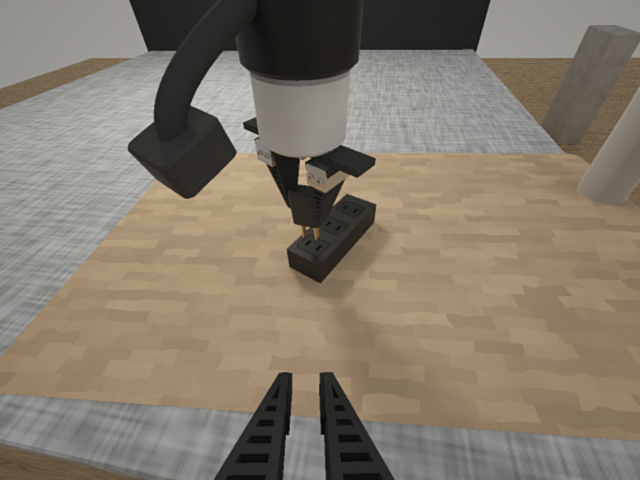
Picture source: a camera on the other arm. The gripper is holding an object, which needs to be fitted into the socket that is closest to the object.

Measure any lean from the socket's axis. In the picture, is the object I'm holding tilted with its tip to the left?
No

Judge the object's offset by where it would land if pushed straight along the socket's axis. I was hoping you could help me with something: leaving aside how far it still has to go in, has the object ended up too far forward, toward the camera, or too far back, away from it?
forward

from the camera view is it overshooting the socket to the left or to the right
to the left

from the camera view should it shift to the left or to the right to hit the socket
to the right

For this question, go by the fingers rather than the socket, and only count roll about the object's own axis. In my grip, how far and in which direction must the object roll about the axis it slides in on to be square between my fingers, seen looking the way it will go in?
18° clockwise

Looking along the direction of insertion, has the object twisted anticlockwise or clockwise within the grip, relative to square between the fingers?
anticlockwise

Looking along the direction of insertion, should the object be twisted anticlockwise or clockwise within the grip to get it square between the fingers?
clockwise

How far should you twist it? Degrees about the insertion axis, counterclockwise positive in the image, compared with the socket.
-13

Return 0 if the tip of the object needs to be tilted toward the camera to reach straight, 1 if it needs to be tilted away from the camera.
1

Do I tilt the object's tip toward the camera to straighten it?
No.
